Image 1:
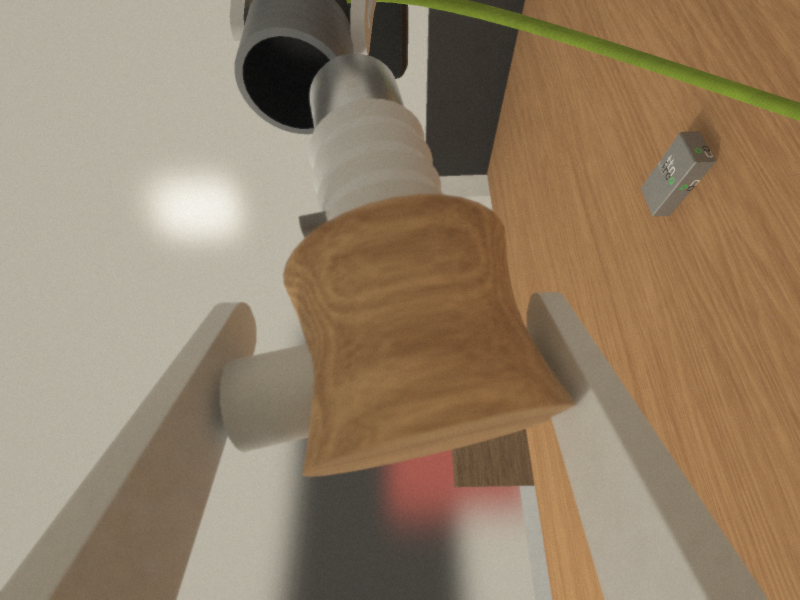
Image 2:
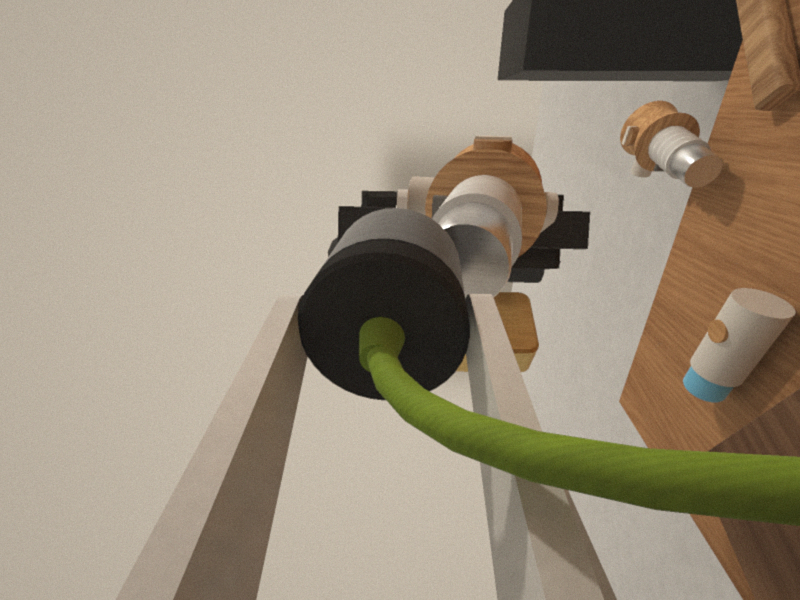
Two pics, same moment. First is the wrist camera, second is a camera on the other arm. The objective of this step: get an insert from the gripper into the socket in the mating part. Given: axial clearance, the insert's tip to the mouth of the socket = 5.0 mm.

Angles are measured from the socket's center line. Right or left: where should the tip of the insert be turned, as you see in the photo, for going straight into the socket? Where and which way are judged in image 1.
right

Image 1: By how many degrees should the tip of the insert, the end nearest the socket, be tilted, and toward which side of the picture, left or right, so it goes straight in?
11° to the right

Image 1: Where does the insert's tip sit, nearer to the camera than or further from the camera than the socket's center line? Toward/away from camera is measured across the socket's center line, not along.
nearer

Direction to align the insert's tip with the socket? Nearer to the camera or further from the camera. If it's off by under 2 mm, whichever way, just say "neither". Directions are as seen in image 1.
further
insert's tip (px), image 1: (354, 96)
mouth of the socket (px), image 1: (294, 87)
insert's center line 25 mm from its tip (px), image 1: (373, 173)
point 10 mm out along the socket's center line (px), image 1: (290, 115)
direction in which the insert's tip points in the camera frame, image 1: [-0.22, -0.88, 0.43]
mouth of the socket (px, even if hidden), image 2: (396, 270)
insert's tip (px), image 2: (463, 266)
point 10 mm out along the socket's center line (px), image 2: (400, 254)
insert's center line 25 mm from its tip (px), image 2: (475, 233)
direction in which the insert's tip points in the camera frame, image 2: [-0.27, 0.45, -0.85]
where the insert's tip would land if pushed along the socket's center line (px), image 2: (465, 275)
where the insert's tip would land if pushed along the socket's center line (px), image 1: (354, 82)

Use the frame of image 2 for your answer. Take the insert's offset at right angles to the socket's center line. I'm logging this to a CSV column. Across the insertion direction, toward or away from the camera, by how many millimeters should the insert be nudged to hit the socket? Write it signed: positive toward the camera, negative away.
0.9

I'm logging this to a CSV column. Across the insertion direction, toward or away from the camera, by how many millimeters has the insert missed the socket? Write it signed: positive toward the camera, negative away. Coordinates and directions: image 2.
-0.9
